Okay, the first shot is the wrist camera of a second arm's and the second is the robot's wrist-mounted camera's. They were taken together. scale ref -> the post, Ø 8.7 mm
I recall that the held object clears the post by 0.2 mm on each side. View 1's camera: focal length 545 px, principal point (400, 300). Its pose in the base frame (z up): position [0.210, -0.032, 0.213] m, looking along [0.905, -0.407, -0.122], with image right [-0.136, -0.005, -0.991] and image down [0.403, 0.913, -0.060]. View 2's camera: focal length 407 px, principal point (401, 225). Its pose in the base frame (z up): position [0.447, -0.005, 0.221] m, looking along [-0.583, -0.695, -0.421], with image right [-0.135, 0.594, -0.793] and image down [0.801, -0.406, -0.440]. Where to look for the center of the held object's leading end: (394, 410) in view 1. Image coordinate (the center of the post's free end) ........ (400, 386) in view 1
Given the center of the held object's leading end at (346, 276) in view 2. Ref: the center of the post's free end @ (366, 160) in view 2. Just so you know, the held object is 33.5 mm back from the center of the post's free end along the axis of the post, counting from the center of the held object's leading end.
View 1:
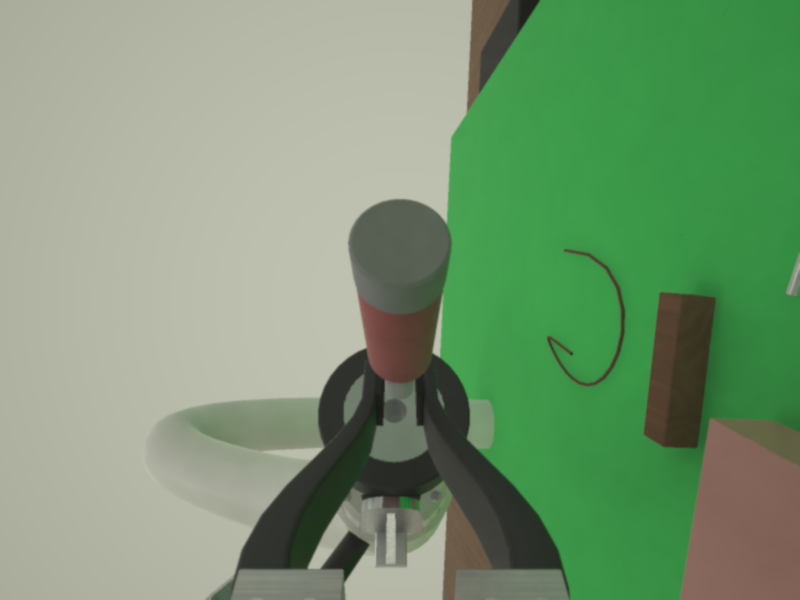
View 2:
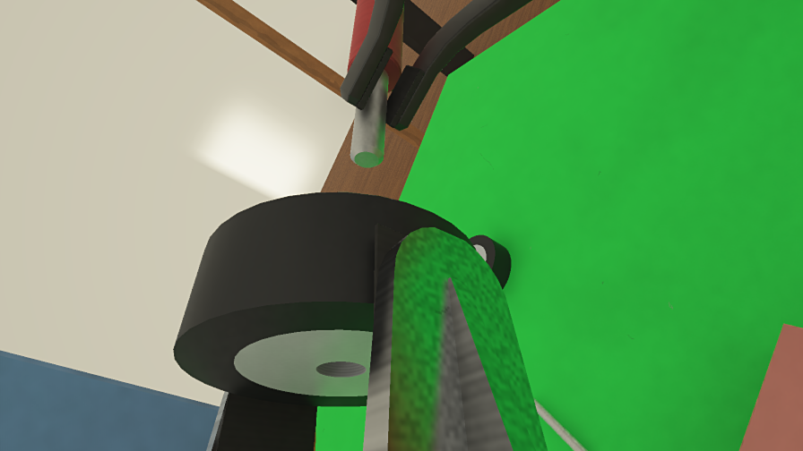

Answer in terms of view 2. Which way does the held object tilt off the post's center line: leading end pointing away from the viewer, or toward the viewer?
Away
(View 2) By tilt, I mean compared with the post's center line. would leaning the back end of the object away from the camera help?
yes
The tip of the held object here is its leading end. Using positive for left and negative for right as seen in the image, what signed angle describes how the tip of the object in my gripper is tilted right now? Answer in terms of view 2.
2.2°
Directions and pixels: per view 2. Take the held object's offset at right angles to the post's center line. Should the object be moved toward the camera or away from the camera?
away from the camera
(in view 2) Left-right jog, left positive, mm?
-1.9 mm
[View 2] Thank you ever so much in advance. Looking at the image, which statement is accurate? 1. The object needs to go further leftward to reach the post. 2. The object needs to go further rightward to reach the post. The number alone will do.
2
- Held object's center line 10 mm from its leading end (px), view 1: (394, 419)
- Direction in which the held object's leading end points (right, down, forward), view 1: [0.01, -0.50, -0.86]
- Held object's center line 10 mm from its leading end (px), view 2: (344, 321)
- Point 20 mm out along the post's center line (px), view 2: (360, 226)
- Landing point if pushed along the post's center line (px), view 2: (359, 156)
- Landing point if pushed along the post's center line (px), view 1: (393, 386)
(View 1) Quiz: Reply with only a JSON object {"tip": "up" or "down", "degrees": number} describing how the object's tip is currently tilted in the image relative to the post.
{"tip": "up", "degrees": 6.2}
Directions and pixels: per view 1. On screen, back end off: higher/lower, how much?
Lower, 6.2°
